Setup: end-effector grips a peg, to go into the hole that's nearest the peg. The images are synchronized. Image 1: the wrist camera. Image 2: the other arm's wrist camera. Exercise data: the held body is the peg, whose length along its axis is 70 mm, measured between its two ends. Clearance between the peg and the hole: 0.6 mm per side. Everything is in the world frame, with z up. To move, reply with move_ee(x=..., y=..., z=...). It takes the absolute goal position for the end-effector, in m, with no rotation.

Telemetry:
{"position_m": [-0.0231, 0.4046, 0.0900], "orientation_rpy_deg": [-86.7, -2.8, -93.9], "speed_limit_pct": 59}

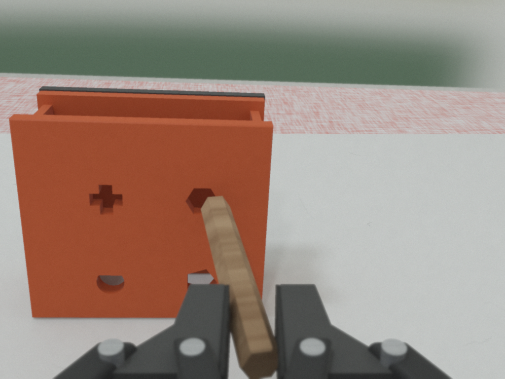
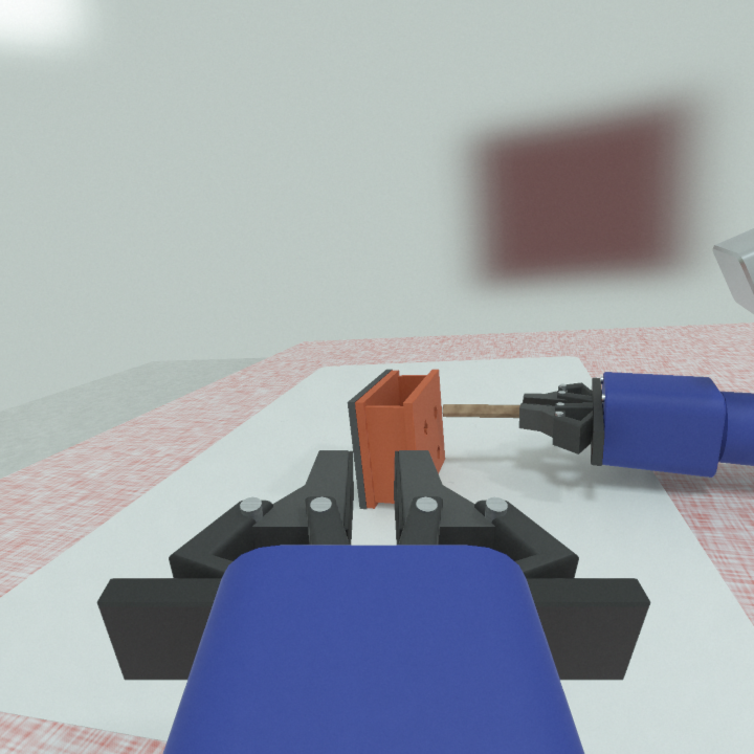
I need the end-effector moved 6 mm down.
move_ee(x=-0.0231, y=0.4046, z=0.0840)
